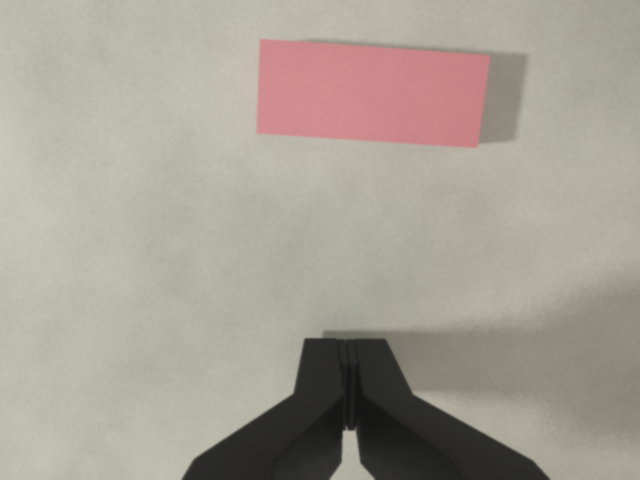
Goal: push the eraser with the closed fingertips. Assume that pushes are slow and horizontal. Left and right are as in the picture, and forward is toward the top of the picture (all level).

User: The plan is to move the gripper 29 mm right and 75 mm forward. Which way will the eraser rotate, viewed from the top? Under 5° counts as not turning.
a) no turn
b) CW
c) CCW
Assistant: c

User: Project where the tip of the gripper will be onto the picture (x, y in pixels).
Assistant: (469, 78)

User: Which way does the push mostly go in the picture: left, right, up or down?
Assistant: up

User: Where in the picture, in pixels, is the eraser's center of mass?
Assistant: (368, 95)

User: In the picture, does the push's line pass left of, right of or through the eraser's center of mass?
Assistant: Right of it
